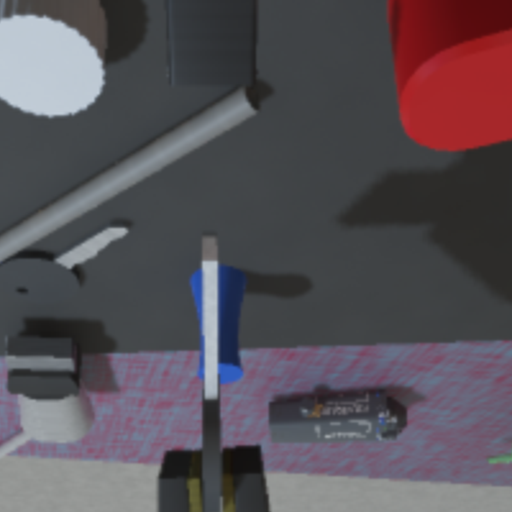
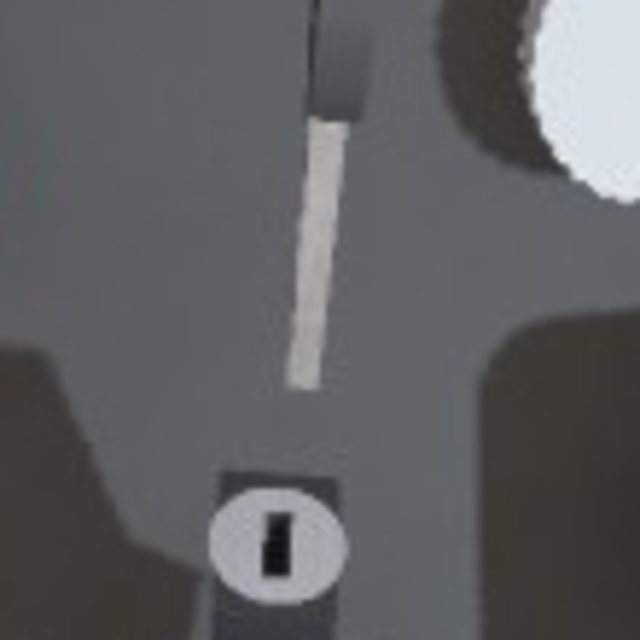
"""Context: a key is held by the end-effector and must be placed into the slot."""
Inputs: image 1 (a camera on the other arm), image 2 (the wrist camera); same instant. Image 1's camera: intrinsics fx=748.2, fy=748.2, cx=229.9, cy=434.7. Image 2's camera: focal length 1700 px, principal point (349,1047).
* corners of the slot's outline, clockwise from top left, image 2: (264,510), (292,513), (290,579), (261,577)
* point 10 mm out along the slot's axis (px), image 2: (283,477)
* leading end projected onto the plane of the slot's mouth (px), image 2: (284,555)

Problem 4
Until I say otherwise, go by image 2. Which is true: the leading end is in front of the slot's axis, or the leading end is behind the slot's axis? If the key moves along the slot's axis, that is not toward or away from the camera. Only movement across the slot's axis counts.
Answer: in front
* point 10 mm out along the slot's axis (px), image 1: (213,143)
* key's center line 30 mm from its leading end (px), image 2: (333,57)
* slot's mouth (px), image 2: (277,545)
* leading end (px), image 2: (302,377)

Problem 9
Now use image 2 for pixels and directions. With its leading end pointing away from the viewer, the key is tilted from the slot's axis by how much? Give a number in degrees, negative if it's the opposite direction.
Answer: 0

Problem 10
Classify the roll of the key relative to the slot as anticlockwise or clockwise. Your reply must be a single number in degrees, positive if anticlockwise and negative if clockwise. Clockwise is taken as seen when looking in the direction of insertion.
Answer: 0

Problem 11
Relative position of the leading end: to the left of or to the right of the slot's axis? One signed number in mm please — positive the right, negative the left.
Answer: +0.8
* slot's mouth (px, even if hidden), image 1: (213,71)
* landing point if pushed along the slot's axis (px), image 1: (207,73)
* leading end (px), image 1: (209,234)

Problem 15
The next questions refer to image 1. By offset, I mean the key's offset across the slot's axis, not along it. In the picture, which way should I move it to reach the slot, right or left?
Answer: right

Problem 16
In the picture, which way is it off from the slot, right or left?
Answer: left
